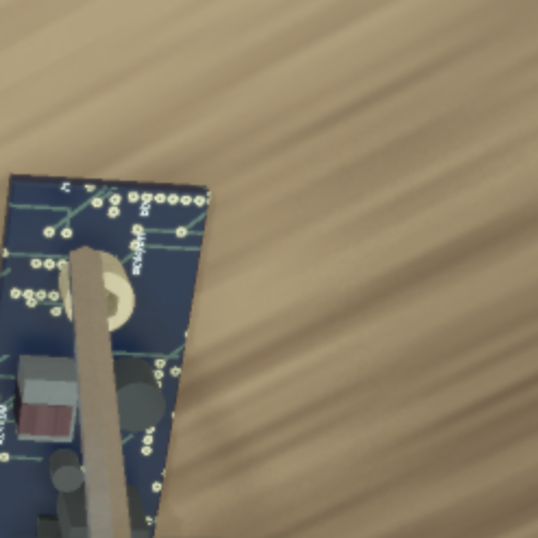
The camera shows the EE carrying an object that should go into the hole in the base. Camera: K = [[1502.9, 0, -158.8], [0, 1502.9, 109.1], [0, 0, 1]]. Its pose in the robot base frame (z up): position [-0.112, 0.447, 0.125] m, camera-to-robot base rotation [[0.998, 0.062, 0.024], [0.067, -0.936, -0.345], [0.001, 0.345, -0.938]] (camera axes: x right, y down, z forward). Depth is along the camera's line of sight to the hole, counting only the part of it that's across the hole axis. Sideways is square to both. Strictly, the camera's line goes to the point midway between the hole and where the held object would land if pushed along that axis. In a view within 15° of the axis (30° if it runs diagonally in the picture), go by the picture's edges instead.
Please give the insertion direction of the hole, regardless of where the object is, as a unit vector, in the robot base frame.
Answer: [0.00, 0.00, -1.00]
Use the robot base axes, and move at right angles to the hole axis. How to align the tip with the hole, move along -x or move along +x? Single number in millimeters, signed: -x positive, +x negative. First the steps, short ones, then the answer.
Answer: Move right ≈ 0.0 mm, along [0.91, 0.41, 0.00]
Move to the far side ≈ 6.5 mm, along [0.41, -0.91, 0.00]
x: 0.0 × 0.91 + 6.5 × 0.41 = 2.7 mm
Answer: -2.7
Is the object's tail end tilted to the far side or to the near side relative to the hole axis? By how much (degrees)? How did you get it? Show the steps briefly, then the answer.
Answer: Tip at [84, 258]
30 mm back along its center line: [106, 500]
If it were straight, that would be at [143, 429]
The difference has a component of 64.3 px to the far side
At about 10.92 px/mm, that's 64.3 / 10.92 = 5.9 mm
Its tail end leans asin(5.9 / 30) = 11° that way, so its tip points to the near side
Answer: 11° to the far side
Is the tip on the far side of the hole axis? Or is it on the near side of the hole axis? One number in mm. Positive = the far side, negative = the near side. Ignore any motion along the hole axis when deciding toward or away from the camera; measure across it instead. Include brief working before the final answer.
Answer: Tip at [84, 258], hole at [100, 304]
Gap along the axis ≈ 2.3 mm
Pushed straight in, it lands at [80, 248]
Its miss has a component of 59.6 px to the near side
Scale that way ≈ 9.13 px/mm
Offset = 59.6 / 9.13 = 6.5 mm
Answer: -6.5
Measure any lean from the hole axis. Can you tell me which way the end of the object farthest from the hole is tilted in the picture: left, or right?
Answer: Left
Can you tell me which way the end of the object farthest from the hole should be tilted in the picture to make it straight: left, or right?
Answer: Right
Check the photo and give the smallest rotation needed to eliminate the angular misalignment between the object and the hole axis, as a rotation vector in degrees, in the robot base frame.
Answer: [-14, 4, 0]
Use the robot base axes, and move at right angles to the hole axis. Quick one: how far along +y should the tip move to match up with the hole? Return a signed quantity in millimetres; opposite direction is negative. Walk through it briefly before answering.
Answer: Move right ≈ 0.0 mm, along [0.91, 0.41, 0.00]
Move to the far side ≈ 6.5 mm, along [0.41, -0.91, 0.00]
y: 0.0 × 0.41 + 6.5 × -0.91 = -5.9 mm
Answer: -5.9
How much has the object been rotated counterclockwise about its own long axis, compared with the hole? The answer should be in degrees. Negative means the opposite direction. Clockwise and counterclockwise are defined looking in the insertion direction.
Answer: +4
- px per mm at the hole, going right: 10.2
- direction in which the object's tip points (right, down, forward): [0.08, -0.56, 0.83]
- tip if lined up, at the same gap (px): [104, 315]
